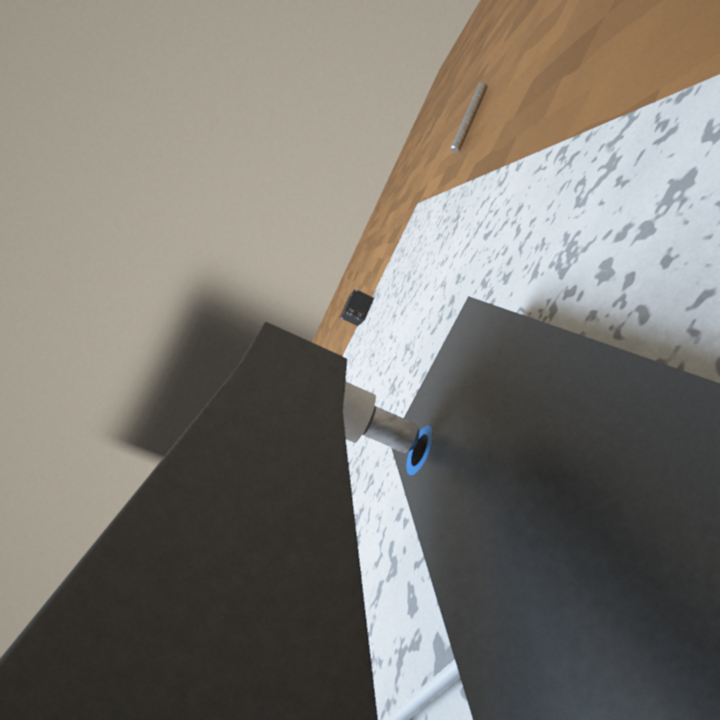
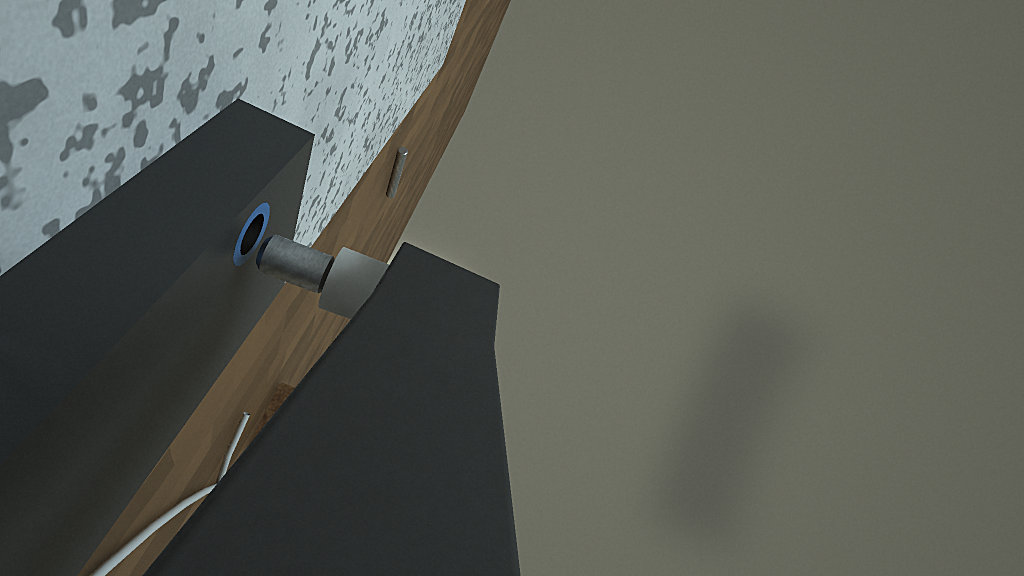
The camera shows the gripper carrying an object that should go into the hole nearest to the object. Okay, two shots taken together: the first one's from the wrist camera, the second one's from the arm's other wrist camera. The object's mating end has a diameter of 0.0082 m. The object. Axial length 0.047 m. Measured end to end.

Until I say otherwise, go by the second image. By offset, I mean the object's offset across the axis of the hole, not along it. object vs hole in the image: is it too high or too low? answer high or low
low
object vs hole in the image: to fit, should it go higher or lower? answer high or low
high
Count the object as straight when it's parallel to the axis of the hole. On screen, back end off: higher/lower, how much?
Higher, 2°
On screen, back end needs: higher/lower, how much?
Lower, 2°
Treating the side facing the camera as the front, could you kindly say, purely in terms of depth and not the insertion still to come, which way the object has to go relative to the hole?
Toward the front
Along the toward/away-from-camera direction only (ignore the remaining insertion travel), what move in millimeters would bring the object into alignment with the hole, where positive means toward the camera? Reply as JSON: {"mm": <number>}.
{"mm": 1}
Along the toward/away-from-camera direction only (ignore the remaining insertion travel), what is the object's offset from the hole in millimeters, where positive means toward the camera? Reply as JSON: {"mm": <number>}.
{"mm": -1}
